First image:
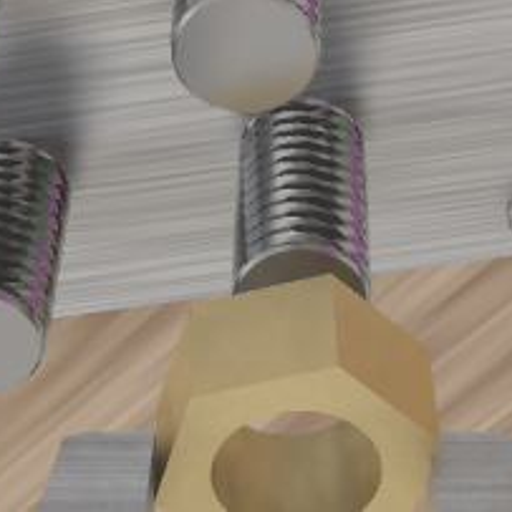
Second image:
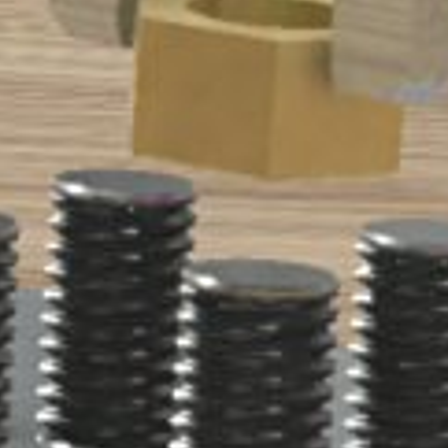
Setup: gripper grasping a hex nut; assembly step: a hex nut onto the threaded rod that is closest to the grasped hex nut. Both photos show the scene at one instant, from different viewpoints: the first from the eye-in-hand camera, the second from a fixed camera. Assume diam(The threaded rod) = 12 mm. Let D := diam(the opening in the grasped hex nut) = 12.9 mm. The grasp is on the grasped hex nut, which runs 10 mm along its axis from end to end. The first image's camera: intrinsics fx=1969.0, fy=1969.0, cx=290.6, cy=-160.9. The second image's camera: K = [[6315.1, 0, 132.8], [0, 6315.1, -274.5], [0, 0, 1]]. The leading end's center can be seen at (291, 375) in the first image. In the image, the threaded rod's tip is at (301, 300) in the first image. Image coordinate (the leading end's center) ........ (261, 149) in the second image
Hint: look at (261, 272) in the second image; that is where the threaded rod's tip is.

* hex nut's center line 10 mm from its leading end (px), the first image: (296, 471)
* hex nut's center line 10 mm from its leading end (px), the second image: (272, 14)
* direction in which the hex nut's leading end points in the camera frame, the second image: [-0.08, 0.99, 0.14]
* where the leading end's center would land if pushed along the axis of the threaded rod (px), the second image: (254, 270)
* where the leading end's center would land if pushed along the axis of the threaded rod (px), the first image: (292, 300)
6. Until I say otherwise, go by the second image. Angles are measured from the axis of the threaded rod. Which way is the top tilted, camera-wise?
Toward the camera.
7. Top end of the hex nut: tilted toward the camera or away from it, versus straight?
Toward
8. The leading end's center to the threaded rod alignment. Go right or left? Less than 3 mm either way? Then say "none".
none
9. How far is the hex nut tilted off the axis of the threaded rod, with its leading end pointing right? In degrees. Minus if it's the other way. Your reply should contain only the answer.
-1.3
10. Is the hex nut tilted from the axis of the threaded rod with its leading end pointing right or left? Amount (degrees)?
left, 1.3 degrees
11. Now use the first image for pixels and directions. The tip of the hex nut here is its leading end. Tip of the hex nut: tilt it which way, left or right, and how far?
2.7° to the right
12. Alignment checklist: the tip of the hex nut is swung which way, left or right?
left
